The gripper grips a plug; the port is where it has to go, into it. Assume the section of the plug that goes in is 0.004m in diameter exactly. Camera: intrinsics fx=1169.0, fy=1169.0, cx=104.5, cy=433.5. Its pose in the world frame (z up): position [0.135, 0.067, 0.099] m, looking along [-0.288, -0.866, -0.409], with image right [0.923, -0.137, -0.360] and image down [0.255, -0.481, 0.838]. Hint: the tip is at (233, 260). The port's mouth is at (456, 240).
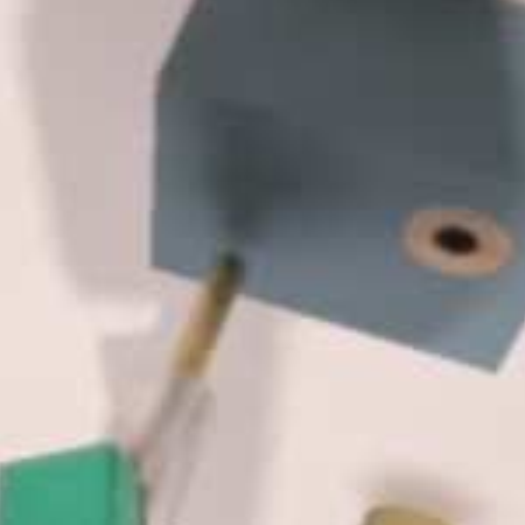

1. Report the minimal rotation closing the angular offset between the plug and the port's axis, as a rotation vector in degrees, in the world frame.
[-1, 1, 0]
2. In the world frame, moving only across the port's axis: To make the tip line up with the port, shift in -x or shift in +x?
+x
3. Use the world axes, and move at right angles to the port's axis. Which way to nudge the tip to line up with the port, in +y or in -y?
+y
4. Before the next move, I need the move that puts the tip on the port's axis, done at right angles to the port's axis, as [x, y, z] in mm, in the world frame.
[23.1, 8.2, 0.0]
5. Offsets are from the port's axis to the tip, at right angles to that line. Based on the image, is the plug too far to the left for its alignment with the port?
Yes
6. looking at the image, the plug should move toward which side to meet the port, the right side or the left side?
the right side
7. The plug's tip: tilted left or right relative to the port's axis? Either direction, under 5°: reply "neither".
neither
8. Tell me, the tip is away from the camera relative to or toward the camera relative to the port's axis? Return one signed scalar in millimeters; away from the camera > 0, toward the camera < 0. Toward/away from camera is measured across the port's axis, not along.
12.1
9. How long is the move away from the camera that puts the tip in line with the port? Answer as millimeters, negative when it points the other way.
-12.1
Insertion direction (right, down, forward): [0.36, -0.84, 0.41]
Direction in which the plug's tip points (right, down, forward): [0.38, -0.84, 0.39]
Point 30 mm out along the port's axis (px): (377, 497)
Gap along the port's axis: 2.4 mm
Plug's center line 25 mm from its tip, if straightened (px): (156, 449)
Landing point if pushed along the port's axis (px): (239, 243)
